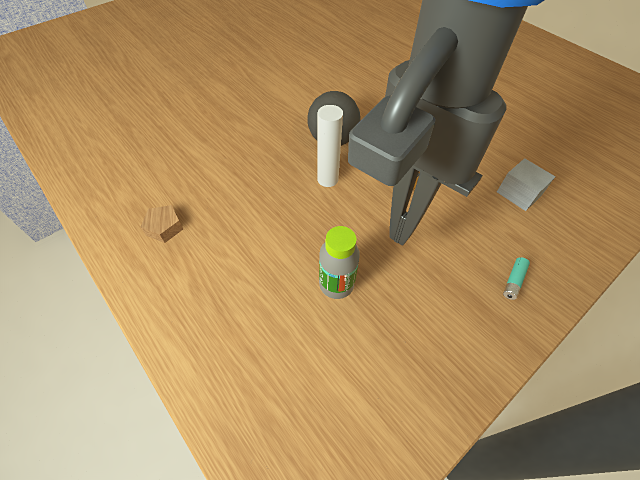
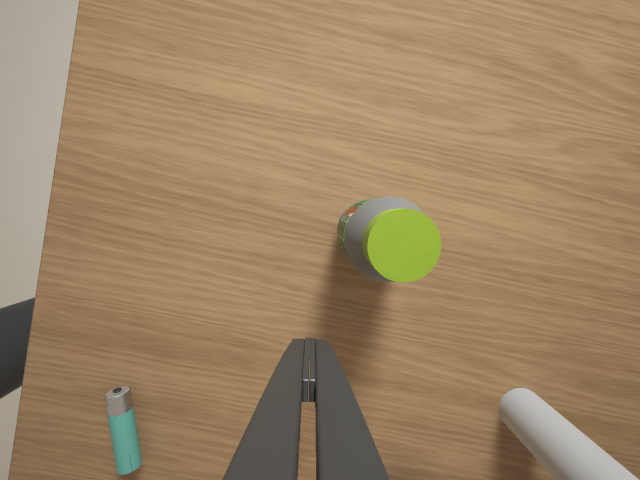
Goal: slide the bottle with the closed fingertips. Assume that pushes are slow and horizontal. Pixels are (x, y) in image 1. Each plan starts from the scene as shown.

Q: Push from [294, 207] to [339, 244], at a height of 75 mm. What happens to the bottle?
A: It starts to tip over.

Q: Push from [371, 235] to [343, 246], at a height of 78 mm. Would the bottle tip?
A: Yes
